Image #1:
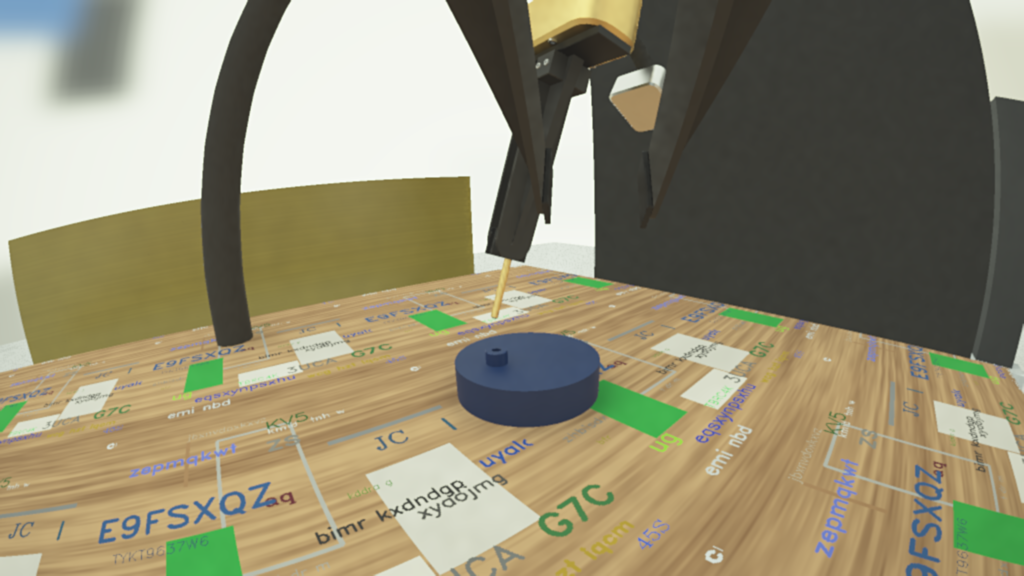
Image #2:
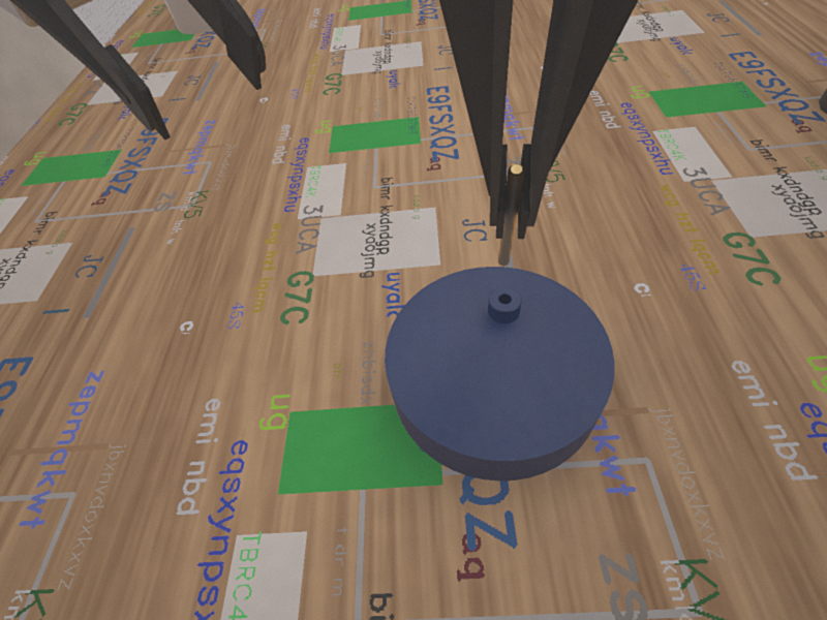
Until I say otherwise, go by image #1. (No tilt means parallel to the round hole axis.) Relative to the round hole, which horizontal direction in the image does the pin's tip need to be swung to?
Right
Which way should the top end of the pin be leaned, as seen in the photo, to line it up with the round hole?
Left
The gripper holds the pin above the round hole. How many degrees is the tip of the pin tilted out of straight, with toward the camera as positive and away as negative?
+9°
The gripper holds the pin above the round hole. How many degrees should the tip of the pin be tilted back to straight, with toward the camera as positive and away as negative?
-9°
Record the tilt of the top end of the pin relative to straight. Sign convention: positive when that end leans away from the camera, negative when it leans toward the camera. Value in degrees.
9°
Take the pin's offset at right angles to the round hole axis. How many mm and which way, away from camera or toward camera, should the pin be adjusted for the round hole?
2 mm away from the camera.
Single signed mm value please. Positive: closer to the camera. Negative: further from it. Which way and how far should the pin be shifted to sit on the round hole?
-2
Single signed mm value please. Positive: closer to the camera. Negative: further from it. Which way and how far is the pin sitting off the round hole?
2
